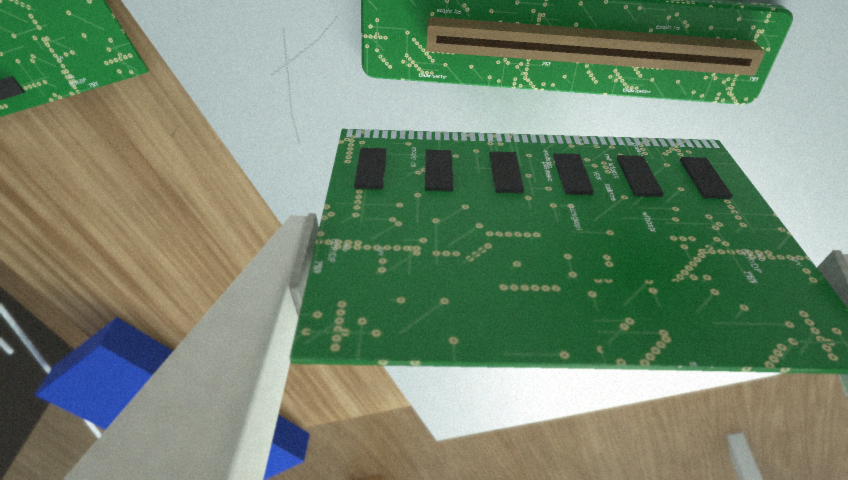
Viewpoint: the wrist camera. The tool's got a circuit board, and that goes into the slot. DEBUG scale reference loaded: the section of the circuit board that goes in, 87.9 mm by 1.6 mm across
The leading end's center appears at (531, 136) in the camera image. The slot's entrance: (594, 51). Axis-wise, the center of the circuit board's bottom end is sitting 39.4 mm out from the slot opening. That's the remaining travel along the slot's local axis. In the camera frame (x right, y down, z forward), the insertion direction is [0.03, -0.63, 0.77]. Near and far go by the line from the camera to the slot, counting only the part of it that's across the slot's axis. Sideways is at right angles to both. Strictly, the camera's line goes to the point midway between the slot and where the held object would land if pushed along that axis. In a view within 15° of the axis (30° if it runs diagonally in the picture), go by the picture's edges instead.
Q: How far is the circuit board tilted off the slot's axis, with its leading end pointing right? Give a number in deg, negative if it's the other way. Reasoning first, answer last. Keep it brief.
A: Leading end at (531, 136)
50 mm back along its center line: (573, 288)
If it were straight, that would be at (562, 287)
The difference has a component of 9.7 px right
At about 6.11 px/mm, that's 9.7 / 6.11 = 1.6 mm
Its back end leans asin(1.6 / 50) = 2° that way, so its leading end points left
Answer: -2
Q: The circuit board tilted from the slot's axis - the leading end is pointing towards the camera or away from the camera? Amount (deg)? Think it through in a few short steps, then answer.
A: If it were straight, the circuit board would be seen about 31° from end-on
It's seen about 31° from end-on
Its back end leans 31 - 31 = 0°
Answer: 0°
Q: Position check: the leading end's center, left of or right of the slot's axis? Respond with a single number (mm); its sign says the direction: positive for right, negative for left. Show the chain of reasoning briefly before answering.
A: Leading end at (531, 136), slot at (594, 51)
Gap along the axis ≈ 39.4 mm
Pushed straight in, it lands at (517, 67)
Its miss has a component of 78.6 px left
Scale that way ≈ 3.71 px/mm
Offset = 78.6 / 3.71 = 21.2 mm
Answer: -21.2
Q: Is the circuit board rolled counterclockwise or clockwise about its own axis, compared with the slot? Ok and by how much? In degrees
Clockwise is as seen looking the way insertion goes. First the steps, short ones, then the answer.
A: Across its leading end, its midline runs from (351, 131) to (708, 142)
Matched to the slot, that would run from (351, 127) to (706, 146)
So it's rolled about 2° counterclockwise
Answer: 2° counterclockwise
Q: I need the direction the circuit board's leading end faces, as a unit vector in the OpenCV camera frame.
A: [-0.01, -0.64, 0.77]
